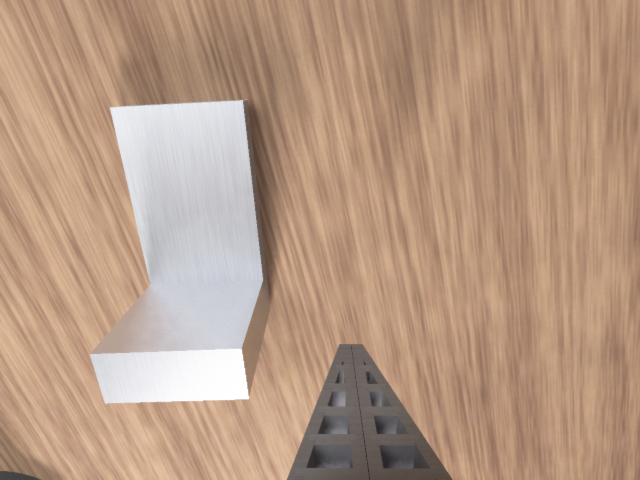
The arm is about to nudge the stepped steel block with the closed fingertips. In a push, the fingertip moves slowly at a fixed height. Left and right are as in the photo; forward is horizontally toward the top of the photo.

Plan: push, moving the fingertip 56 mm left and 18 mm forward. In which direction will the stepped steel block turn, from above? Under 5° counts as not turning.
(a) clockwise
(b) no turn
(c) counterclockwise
b

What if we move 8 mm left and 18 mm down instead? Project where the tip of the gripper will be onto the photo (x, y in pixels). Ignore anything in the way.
[330, 323]

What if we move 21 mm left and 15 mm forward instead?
[294, 316]
